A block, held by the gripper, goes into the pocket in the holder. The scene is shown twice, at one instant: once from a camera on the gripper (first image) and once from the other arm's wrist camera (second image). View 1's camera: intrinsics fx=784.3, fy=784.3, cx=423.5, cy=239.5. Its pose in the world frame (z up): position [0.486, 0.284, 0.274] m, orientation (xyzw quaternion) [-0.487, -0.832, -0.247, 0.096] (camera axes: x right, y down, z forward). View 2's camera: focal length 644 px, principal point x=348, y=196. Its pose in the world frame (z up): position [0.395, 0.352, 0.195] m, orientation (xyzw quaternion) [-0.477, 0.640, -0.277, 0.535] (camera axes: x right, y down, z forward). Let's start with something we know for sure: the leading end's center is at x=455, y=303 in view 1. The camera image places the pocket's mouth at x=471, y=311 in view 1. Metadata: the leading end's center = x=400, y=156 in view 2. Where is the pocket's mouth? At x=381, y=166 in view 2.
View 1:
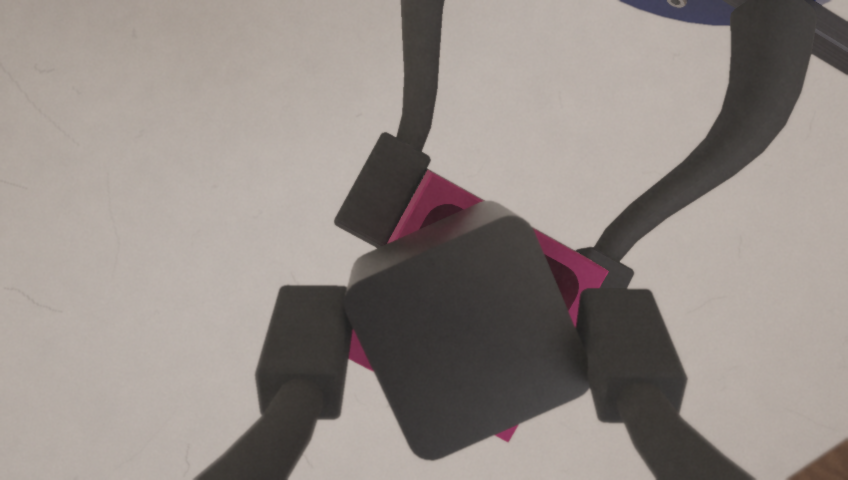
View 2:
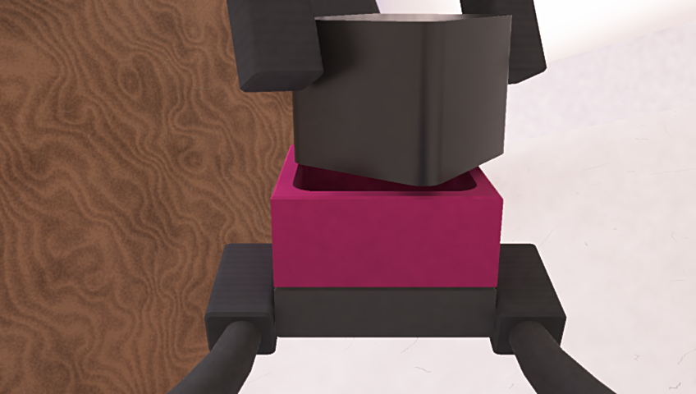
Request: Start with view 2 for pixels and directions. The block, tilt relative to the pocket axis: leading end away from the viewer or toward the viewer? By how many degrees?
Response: 0.0°
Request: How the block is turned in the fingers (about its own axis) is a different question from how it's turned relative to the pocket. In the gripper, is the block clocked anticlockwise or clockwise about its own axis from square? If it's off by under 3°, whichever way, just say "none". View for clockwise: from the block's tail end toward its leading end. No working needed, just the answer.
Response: anticlockwise
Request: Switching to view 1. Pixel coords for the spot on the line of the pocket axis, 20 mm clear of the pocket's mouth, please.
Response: x=484, y=341
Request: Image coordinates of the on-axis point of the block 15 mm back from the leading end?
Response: x=464, y=325
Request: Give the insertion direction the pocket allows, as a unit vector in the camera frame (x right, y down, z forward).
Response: [-0.04, -0.13, 0.99]
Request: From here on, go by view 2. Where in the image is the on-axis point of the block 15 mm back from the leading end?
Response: x=401, y=68
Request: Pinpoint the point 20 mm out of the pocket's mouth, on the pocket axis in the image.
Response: x=383, y=48
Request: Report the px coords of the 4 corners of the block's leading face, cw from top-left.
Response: x=286, y=161, x=379, y=132, x=510, y=150, x=430, y=188
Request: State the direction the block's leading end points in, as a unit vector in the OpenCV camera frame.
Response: [0.01, 0.95, 0.30]
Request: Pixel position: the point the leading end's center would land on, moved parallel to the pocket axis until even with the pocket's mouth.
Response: x=400, y=166
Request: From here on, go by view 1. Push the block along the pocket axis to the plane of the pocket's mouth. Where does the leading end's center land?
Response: x=454, y=301
